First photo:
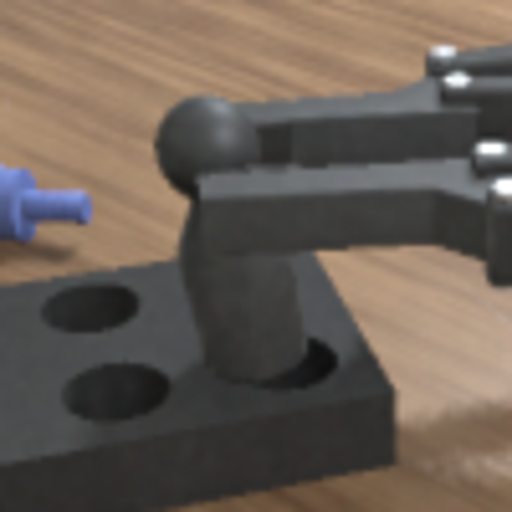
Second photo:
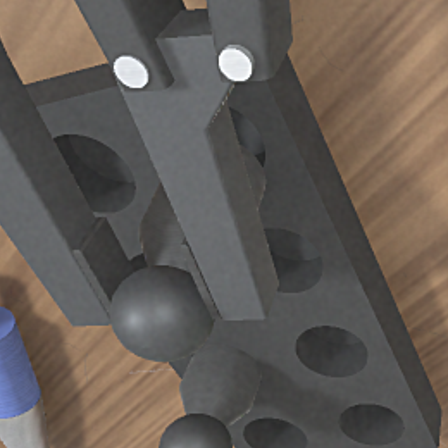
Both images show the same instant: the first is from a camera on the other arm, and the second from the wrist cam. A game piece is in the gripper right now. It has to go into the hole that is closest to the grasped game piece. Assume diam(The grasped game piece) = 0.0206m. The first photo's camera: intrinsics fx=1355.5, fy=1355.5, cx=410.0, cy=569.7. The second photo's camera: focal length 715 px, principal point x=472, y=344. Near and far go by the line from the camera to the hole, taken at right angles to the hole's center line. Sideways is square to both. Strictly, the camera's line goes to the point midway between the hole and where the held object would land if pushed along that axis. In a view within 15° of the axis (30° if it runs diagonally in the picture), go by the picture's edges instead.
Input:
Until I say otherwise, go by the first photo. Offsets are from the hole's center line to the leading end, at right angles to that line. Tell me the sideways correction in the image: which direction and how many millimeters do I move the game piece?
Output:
Right, 6 mm
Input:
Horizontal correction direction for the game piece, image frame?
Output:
right
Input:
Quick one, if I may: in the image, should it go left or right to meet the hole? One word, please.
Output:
right
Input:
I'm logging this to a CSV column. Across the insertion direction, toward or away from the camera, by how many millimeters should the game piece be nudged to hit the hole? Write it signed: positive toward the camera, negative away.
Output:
1
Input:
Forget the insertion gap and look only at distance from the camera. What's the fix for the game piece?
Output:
Move it toward the camera.
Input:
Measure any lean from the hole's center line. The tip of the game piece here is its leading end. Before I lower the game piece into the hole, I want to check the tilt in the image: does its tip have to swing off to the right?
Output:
No
